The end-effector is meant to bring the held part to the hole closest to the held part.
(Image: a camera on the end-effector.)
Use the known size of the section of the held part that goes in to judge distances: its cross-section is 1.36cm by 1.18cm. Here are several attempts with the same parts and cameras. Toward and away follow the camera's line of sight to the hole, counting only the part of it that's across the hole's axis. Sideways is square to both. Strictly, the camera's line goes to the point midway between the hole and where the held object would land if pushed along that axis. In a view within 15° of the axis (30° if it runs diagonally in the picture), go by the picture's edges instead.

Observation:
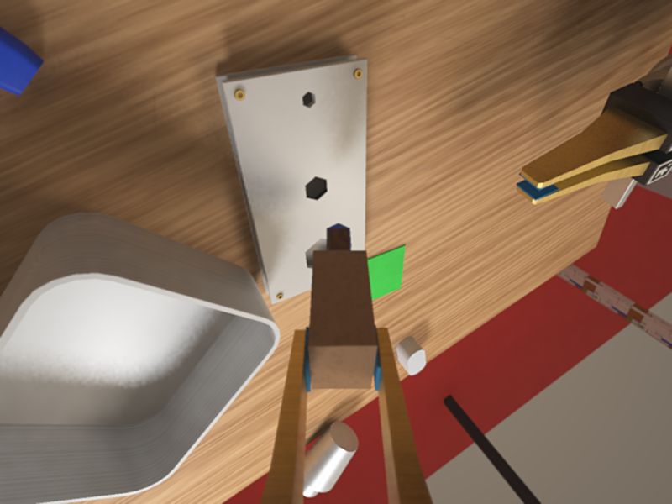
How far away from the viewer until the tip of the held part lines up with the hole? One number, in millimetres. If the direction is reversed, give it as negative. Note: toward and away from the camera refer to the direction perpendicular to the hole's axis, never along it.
-9.9
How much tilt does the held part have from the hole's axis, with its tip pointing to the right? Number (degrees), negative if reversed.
25
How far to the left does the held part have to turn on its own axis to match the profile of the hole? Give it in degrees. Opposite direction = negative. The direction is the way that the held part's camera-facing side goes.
2
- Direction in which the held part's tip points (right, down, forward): [-0.01, -0.67, 0.74]

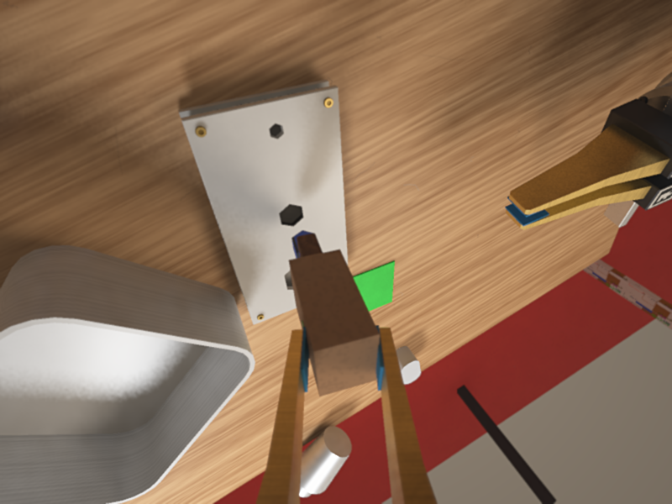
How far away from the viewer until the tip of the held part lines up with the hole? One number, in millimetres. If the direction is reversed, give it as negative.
-5.3
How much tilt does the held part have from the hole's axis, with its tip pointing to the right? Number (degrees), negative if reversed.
8
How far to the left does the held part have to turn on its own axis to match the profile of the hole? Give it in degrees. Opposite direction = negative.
2
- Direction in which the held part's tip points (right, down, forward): [-0.27, -0.61, 0.74]

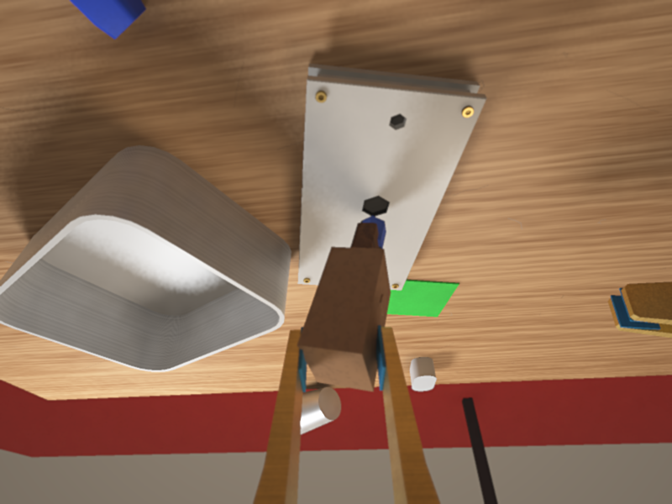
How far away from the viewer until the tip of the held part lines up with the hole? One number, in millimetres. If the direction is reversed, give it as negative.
-4.5
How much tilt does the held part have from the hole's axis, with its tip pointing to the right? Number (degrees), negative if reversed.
14
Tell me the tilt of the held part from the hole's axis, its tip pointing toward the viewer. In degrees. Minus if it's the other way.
-4
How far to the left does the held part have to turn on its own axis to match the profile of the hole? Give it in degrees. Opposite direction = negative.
-18
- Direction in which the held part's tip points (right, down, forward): [0.25, -0.72, 0.65]

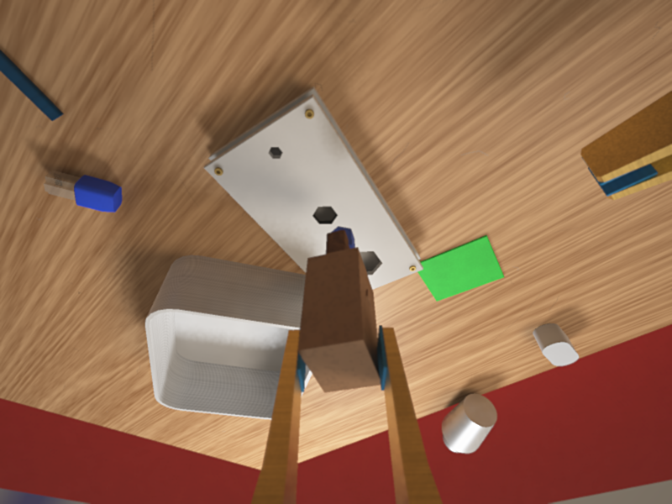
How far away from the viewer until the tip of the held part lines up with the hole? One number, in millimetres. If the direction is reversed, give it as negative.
5.7
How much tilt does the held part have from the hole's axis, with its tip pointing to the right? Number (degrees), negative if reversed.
1
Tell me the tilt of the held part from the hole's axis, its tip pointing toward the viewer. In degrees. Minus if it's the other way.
-2
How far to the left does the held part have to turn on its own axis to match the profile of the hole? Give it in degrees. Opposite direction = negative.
15
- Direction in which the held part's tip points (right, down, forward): [0.02, -0.65, 0.76]

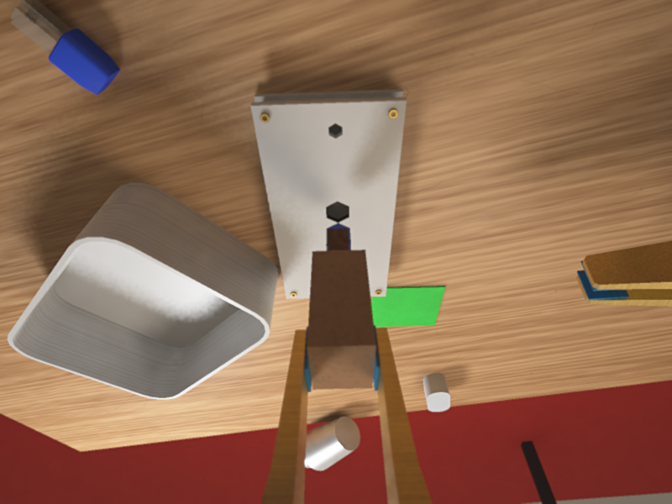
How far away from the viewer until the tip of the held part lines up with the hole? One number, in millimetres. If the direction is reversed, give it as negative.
0.0
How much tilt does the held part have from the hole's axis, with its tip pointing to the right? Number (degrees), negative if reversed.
0
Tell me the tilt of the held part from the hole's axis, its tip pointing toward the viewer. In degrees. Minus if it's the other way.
0
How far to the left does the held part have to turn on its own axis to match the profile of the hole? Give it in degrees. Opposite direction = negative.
0
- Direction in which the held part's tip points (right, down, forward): [-0.01, -0.67, 0.74]

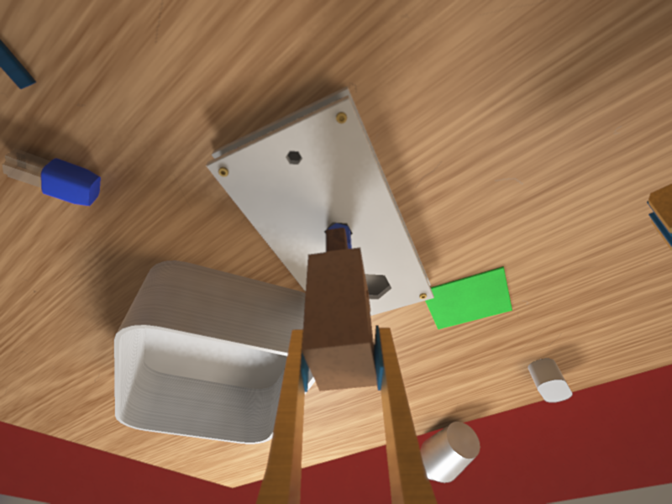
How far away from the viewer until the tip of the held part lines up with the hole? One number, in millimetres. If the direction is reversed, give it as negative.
-0.1
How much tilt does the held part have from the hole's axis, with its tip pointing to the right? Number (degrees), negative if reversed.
0
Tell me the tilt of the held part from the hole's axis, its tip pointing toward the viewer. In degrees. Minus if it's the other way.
0
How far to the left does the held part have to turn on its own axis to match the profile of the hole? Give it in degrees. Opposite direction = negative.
15
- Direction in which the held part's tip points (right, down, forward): [-0.01, -0.67, 0.74]

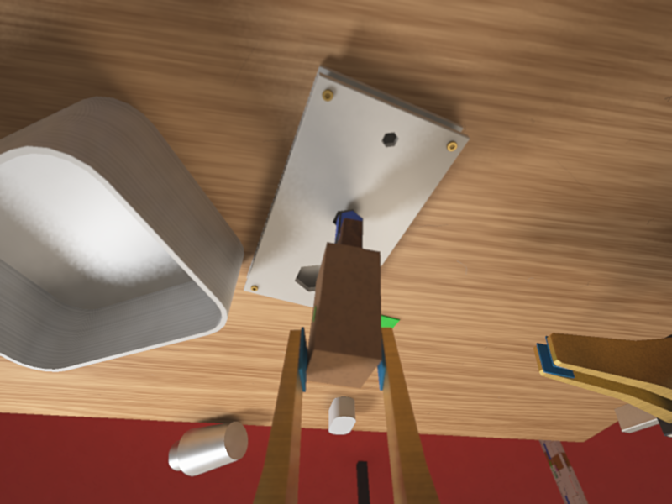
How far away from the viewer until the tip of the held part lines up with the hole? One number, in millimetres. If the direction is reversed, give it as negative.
2.5
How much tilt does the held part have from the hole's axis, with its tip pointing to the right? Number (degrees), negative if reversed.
5
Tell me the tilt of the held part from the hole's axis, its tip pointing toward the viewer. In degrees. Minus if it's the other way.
8
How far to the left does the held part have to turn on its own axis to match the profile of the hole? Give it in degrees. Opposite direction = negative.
-11
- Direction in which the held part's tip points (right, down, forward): [0.08, -0.76, 0.64]

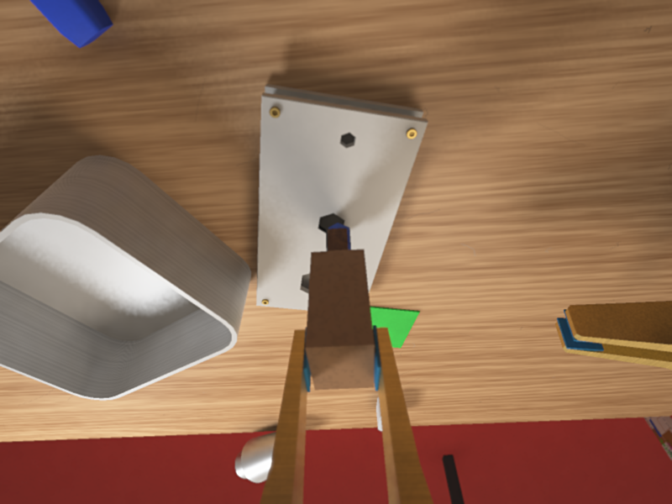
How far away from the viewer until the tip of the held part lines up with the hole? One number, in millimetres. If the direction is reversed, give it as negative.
-2.6
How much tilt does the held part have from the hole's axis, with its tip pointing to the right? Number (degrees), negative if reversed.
0
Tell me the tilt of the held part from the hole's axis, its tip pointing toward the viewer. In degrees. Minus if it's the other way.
0
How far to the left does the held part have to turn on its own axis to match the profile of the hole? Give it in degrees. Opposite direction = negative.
-13
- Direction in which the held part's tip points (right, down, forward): [-0.01, -0.67, 0.74]
